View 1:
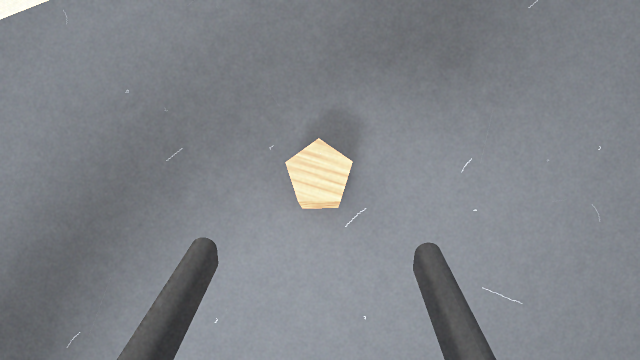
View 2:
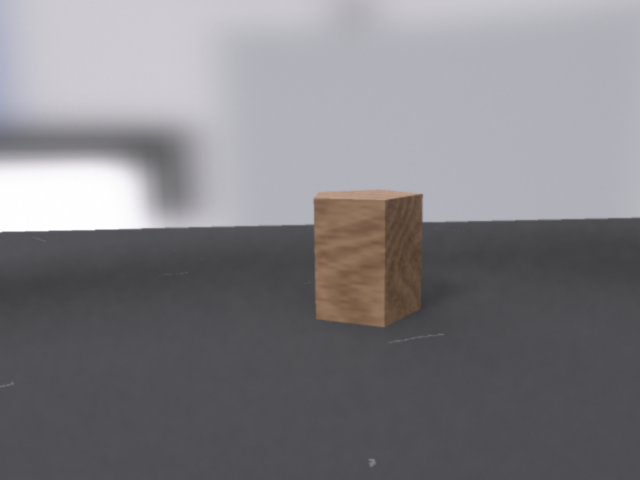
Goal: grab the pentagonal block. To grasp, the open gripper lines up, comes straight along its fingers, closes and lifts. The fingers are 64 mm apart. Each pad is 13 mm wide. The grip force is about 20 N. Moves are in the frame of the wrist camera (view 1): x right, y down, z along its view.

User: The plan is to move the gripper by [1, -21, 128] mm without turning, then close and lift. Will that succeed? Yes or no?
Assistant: Yes
